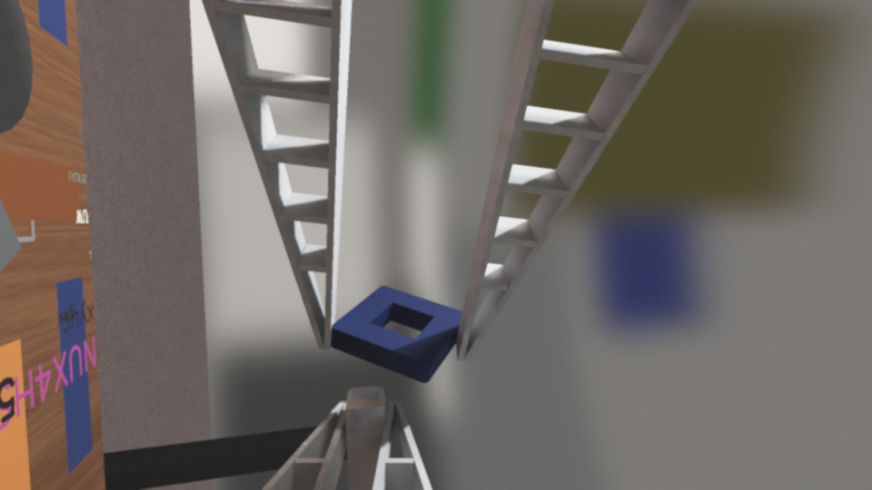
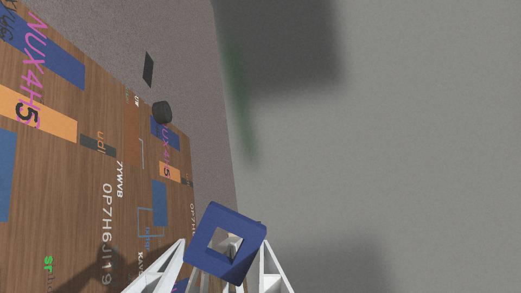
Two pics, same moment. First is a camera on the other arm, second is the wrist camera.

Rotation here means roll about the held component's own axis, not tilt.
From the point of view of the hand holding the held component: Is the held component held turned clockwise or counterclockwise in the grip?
Clockwise
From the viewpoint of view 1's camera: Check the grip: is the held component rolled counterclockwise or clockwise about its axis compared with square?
Clockwise
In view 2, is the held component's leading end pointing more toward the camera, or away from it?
Away
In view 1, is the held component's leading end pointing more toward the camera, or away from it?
Away
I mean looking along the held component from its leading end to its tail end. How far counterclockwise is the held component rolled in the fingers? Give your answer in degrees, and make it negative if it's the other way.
25
